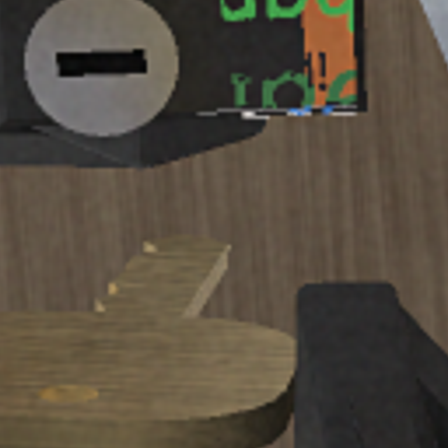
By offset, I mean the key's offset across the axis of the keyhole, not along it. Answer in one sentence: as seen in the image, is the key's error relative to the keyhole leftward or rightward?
Its error is rightward.
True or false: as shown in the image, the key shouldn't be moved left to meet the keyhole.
False
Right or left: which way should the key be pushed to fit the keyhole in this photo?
It should be pushed to the left.
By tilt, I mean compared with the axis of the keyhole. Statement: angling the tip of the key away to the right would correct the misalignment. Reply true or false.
false
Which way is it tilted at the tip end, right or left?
right
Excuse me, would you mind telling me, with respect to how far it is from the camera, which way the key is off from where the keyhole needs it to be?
Too far from the camera
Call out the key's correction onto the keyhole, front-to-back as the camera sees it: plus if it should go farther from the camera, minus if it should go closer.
-10.6 mm
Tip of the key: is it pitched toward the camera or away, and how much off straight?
Away, 8.5°
